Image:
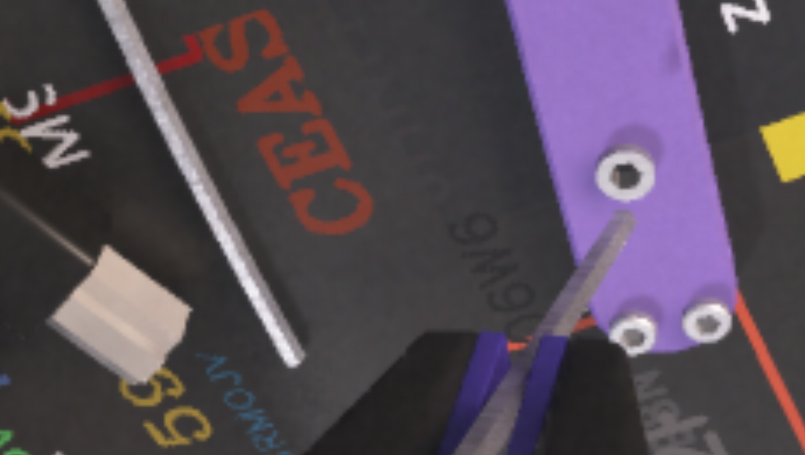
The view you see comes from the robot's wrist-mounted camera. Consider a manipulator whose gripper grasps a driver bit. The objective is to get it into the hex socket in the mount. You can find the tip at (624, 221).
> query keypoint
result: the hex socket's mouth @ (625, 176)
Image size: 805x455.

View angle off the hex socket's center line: 33.1°
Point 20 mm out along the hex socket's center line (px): (630, 275)
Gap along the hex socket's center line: 8.0 mm
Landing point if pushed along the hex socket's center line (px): (622, 183)
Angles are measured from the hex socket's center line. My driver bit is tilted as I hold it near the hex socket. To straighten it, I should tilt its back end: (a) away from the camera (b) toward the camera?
a
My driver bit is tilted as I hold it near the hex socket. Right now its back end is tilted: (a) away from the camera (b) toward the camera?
b
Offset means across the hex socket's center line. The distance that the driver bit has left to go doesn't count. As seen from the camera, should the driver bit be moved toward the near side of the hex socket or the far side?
near
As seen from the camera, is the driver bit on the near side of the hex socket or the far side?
far
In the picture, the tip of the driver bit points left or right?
right
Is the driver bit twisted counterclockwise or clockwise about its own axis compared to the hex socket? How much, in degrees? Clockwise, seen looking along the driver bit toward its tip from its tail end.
Can't tell exactly from this view: somewhere between 16.0° clockwise and 20.0° counterclockwise. I'd look again from closer, or from another side.
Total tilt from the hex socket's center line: 21.7°
